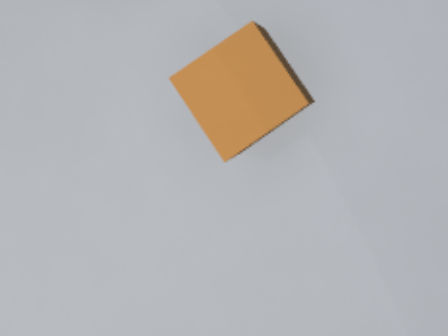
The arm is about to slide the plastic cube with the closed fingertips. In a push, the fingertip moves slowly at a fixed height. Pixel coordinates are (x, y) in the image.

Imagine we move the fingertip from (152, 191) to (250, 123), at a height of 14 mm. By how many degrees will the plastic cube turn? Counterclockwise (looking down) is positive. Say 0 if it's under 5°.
40

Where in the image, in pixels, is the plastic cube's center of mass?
(246, 90)

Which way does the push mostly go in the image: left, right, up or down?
right
